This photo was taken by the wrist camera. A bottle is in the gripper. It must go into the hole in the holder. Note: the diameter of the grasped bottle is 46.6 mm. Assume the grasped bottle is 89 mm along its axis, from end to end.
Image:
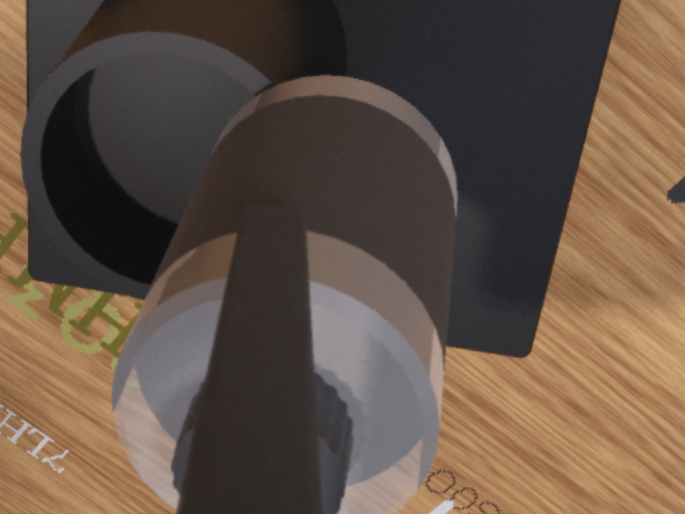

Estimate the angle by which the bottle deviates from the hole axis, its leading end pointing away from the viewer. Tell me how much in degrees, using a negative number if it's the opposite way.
1

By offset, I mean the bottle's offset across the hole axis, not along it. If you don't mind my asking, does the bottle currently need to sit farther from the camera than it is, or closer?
farther
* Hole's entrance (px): (166, 177)
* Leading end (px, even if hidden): (332, 191)
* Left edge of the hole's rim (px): (43, 133)
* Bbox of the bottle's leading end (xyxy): [220, 82, 446, 289]
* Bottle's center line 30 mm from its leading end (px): (312, 267)
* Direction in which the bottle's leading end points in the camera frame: [0.15, -0.54, 0.83]
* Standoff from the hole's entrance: 2 mm
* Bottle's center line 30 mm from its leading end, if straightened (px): (314, 270)
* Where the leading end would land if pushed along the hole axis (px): (333, 186)
